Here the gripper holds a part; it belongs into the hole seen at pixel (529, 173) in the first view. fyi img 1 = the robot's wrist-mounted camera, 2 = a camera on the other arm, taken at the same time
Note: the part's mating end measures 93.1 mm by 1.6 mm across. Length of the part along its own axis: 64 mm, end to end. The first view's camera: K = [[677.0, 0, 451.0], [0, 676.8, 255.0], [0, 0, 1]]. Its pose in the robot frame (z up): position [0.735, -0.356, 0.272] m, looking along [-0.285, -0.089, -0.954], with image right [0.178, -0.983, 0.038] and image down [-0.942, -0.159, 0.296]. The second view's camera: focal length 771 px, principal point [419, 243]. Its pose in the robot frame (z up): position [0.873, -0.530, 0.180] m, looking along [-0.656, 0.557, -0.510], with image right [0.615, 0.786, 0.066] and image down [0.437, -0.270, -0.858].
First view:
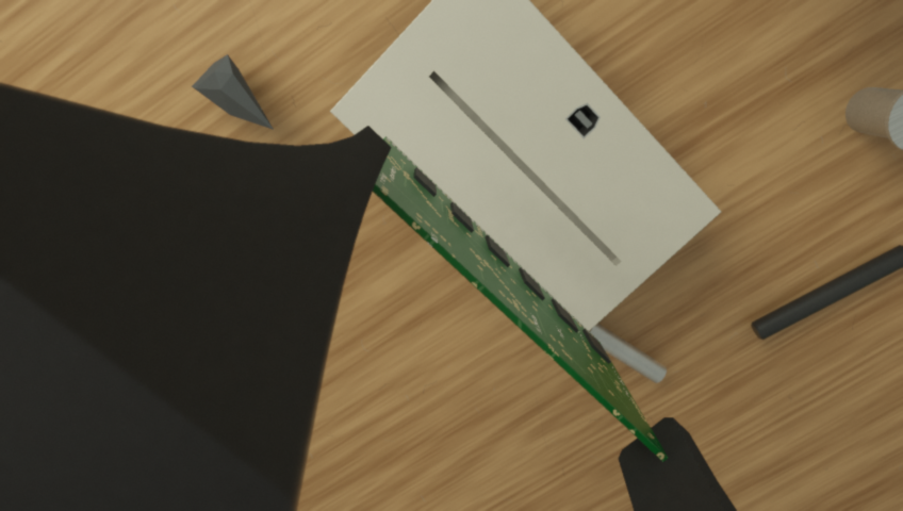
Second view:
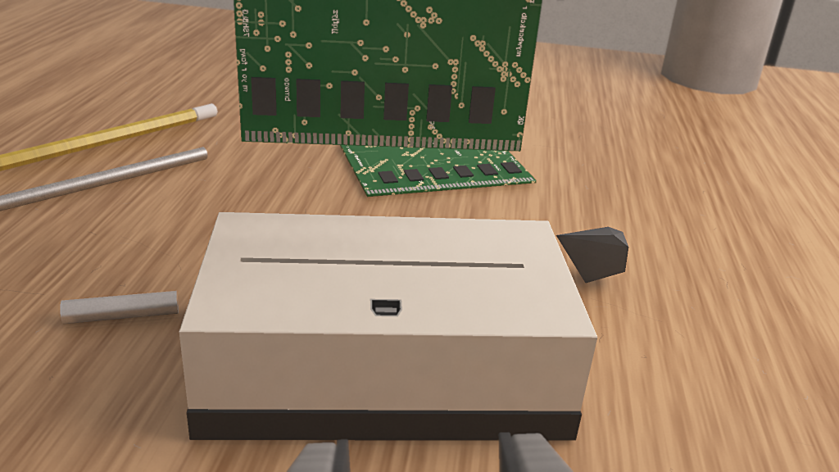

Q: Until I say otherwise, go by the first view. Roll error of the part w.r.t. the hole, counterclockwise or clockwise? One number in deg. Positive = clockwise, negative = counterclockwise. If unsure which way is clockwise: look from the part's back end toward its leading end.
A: 0
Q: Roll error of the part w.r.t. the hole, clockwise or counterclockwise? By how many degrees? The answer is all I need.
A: 0°
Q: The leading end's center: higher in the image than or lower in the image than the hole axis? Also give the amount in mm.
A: lower, 16.2 mm
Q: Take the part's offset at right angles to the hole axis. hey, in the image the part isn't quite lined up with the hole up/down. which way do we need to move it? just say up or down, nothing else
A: up
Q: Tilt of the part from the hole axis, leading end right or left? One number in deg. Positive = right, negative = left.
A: 0
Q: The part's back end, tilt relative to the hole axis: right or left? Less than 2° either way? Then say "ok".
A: ok
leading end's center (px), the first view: [496, 245]
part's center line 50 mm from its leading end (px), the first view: [518, 306]
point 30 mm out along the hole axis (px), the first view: [544, 191]
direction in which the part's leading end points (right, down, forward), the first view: [-0.04, -0.30, 0.95]
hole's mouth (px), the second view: [384, 262]
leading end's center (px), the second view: [383, 145]
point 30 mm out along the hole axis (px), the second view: [388, 181]
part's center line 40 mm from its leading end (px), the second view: [388, 26]
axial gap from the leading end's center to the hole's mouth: 32.6 mm
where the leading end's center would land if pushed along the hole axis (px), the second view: [379, 230]
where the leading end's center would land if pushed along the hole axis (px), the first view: [487, 219]
